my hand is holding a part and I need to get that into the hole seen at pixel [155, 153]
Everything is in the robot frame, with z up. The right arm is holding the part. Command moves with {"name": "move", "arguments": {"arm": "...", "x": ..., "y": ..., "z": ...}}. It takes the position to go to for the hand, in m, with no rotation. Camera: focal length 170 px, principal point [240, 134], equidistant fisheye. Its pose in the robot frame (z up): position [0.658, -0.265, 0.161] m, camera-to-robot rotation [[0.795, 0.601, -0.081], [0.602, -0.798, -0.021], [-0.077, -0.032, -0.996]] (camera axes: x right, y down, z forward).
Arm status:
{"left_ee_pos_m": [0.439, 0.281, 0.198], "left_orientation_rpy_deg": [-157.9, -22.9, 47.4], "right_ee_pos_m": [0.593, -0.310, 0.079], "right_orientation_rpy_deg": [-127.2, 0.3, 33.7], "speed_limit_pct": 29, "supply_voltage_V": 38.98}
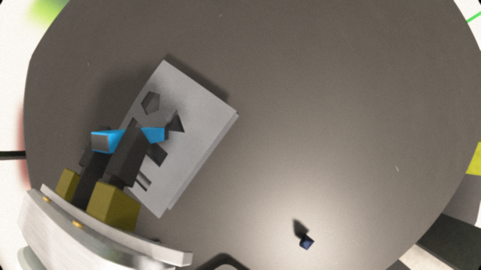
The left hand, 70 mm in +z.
{"name": "move", "arguments": {"arm": "left", "x": 0.439, "y": 0.281, "z": 0.268}}

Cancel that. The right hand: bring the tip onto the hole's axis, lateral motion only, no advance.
{"name": "move", "arguments": {"arm": "right", "x": 0.598, "y": -0.329, "z": 0.079}}
